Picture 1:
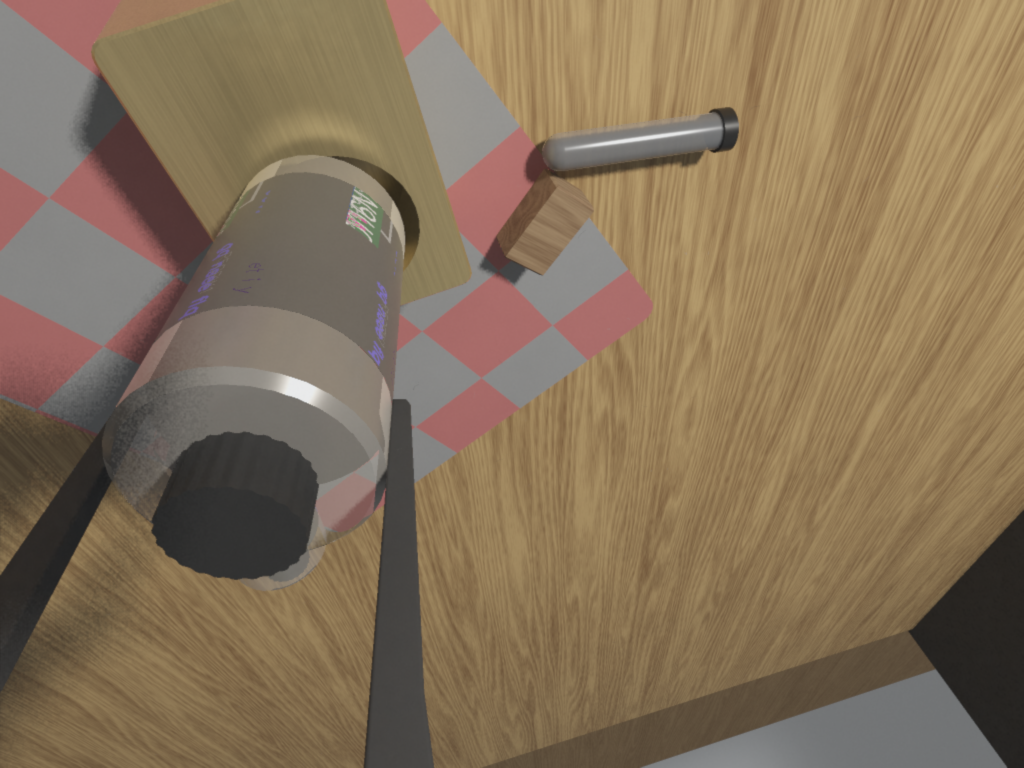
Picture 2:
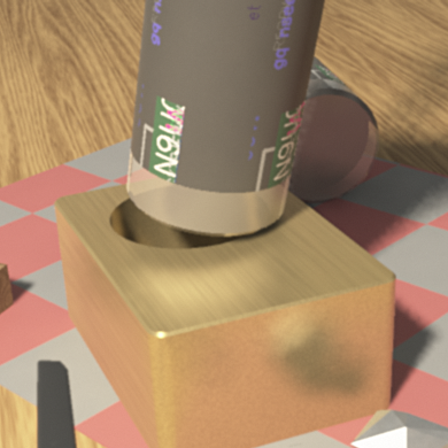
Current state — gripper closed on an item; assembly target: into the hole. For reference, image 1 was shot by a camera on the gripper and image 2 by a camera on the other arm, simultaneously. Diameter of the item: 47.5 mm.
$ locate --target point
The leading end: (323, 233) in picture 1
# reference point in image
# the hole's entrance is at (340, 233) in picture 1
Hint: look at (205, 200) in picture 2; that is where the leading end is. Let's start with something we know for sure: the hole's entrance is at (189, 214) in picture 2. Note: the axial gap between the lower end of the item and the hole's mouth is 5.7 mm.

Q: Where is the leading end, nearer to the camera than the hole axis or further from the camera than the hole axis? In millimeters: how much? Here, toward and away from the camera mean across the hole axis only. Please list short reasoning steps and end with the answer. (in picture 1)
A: Picture 1: leading end at (323, 233), hole at (340, 233)
Picture 2: leading end at (205, 200), hole at (189, 214)
Let g be the gap along the axis, d the offset away from picture 1's camera, and s the offset to the right in picture 1
s ≈ -4.8 mm
In picture 1 it looks -0.3 mm out along the axis: 0.5 g + 0.86 d + 0.02 s = -0.3
In picture 2 it looks 3.9 mm out along the axis: 0.92 g + 0.4 d - 0.02 s = 3.9
Solving: g = 5.7 mm, d = -3.5 mm
So: Nearer, 3.5 mm

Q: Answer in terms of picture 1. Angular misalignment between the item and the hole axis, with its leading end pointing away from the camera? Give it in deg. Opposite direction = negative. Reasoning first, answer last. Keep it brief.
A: Leading end at (323, 233)
50 mm back along its center line: (295, 327)
If it were straight, that would be at (335, 340)
The difference has a component of 14.1 px nearer to the camera
At about 3.31 px/mm, that's 14.1 / 3.31 = 4.3 mm
Its tail end leans asin(4.3 / 50) = 5° that way, so its leading end points further from the camera
So: 5

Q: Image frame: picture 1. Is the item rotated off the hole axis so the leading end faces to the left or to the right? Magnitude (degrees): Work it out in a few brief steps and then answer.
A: Leading end at (323, 233)
50 mm back along its center line: (295, 327)
If it were straight, that would be at (335, 340)
The difference has a component of 37.8 px to the left
At about 4.38 px/mm, that's 37.8 / 4.38 = 8.6 mm
Its tail end leans asin(8.6 / 50) = 10° that way, so its leading end points to the right
So: Right, 10 degrees

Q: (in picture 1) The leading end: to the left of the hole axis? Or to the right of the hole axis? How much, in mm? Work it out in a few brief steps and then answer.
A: Leading end at (323, 233), hole at (340, 233)
Gap along the axis ≈ 5.7 mm
Pushed straight in, it lands at (322, 223)
Its miss has a component of 16.4 px to the left
Scale that way ≈ 3.39 px/mm
Offset = 16.4 / 3.39 = 4.8 mm
So: Left, 4.8 mm
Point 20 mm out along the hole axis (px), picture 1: (345, 269)
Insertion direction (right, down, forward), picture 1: [-0.26, -0.68, 0.69]
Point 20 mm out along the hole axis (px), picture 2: (185, 151)
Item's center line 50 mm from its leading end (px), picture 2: (229, 37)
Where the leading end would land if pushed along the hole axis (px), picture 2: (205, 217)

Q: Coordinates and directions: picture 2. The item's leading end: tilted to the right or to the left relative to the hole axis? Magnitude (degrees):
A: Left, 10 degrees

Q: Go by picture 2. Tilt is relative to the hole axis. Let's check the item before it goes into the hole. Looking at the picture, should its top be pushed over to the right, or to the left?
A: Left

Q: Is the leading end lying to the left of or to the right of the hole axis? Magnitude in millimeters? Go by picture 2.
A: Right, 5.0 mm

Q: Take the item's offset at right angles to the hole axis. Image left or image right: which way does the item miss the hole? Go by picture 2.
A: Image right
